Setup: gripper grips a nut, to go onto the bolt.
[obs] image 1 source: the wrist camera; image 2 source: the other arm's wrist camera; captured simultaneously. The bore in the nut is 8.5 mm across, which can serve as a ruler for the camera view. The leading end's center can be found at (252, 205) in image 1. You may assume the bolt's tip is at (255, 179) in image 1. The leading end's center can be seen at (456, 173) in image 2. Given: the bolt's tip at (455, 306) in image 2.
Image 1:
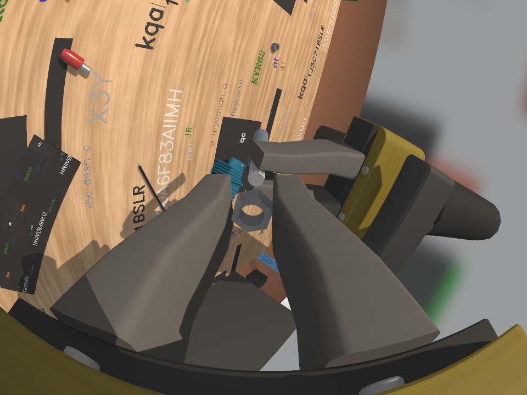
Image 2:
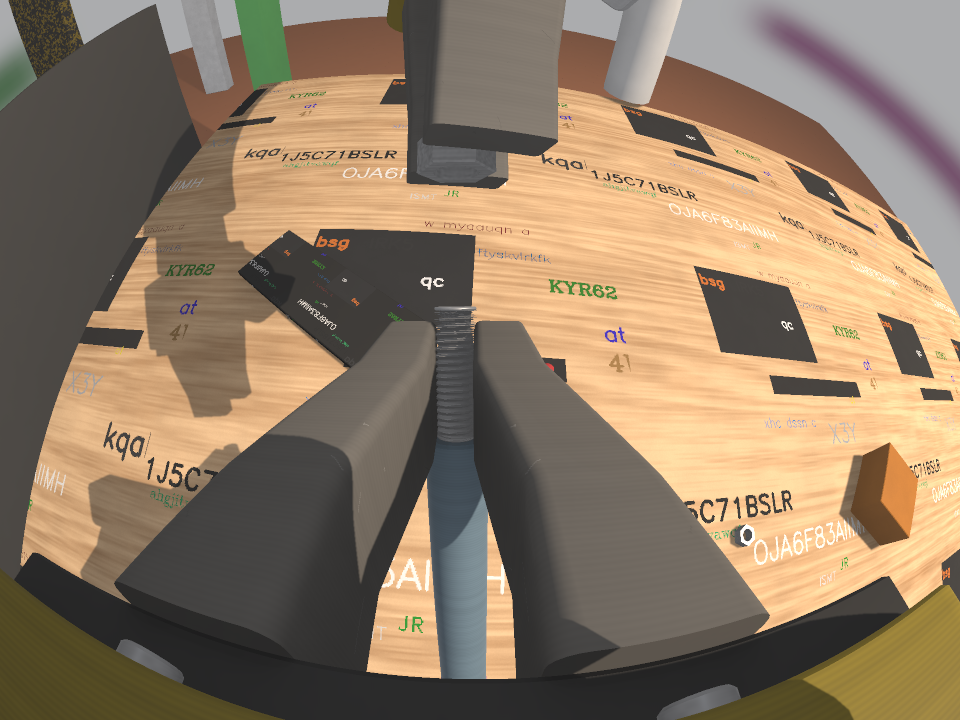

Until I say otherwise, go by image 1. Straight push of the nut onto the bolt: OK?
Yes. It's lined up and straight, so slide it straight on.
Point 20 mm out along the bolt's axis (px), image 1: (253, 199)
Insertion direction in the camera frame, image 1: [0.01, -0.46, 0.89]
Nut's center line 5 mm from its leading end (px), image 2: (456, 148)
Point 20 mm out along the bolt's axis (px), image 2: (455, 199)
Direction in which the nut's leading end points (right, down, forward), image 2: [0.00, 0.99, 0.14]
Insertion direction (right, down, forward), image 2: [0.00, 0.99, 0.14]
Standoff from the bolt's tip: 25.2 mm
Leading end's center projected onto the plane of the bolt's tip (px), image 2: (455, 306)
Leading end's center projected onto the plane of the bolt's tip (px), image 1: (255, 179)
